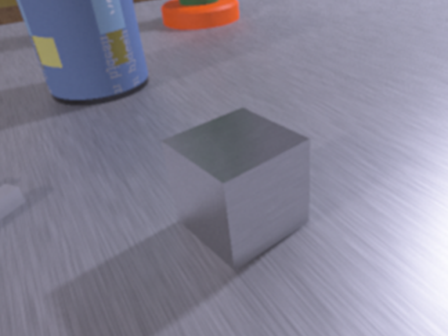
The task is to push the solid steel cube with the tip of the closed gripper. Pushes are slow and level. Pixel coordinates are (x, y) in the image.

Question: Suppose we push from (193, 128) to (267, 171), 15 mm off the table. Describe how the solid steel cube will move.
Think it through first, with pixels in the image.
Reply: In the image, it goes mostly right.
The center of mass is at (238, 183). Projected to the push's height, it's at (240, 194).
The push's line passes above the center of mass.
Pushing right, above the center of mass, turns it clockwise.
Answer: It slides, and turns clockwise by about 30° (seen from above).
